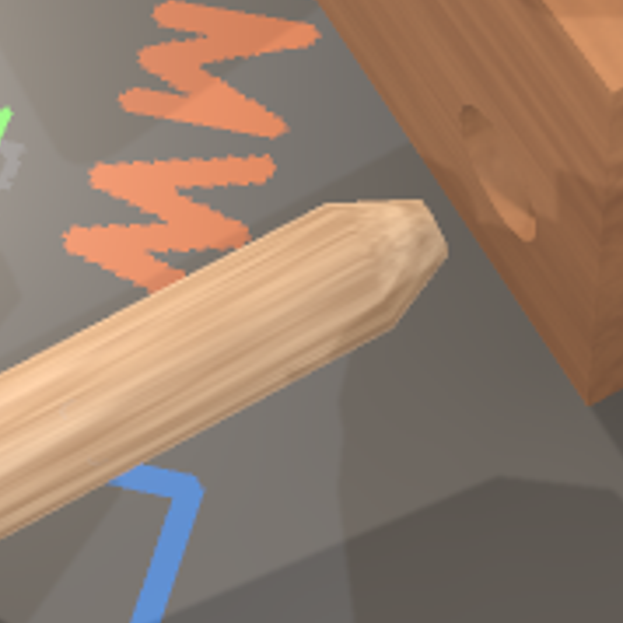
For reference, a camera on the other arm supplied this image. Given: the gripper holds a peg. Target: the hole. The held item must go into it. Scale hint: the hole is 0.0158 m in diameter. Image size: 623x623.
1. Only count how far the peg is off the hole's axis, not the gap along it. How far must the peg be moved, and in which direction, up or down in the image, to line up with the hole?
2.1 mm up
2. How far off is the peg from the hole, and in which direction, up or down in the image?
2.1 mm down
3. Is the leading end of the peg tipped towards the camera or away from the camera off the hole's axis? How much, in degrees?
4 degrees towards
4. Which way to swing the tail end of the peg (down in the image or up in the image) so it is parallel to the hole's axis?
Up
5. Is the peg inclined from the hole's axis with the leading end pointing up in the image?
Yes
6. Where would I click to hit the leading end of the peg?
(433, 227)
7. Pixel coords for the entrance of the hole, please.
(497, 173)
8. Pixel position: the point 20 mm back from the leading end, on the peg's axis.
(264, 316)
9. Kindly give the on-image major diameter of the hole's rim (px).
150
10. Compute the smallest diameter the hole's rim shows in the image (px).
39
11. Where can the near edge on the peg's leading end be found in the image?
(437, 225)
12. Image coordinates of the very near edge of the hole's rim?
(516, 163)
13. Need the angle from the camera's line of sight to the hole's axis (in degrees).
75
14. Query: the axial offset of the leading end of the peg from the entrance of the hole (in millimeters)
8.1
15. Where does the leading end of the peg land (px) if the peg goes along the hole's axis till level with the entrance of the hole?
(499, 194)
